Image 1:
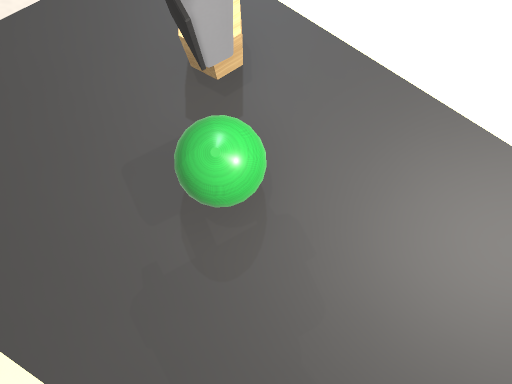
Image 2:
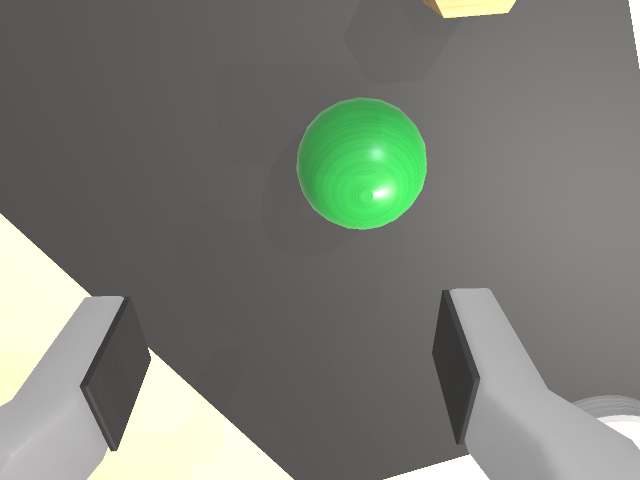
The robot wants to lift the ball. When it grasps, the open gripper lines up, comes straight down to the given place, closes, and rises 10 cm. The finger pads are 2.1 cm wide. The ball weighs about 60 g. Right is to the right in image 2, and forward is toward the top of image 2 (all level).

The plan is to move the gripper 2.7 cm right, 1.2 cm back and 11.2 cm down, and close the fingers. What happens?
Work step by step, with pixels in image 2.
Open fingertips: (285, 166) and (439, 163)
Their height above the table: 3.0 cm
Way in: clear.
The fingers overlap it by 2.8 cm from their tips.
Width at the pads: 5.7 cm
Once gripped, the pads press on it about 10° from head-on.
Weight: about 60 g
Center of mass: (361, 164), 0.1 cm horizontally from the middle of where it's gripped
The pads can hold that.
Answer: It's held firmly, and lifts cleanly.

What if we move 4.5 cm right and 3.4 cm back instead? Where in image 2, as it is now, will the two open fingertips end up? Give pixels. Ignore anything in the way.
(330, 415) and (581, 410)

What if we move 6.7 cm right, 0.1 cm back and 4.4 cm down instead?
(399, 228) and (619, 223)

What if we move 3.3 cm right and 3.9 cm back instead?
(290, 428) and (535, 423)

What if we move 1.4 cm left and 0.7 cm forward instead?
(72, 307) and (377, 300)

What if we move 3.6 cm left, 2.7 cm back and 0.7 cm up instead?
(15, 427) and (286, 421)

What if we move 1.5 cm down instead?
(159, 287) and (424, 281)

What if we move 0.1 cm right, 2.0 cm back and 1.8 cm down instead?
(177, 333) and (416, 328)
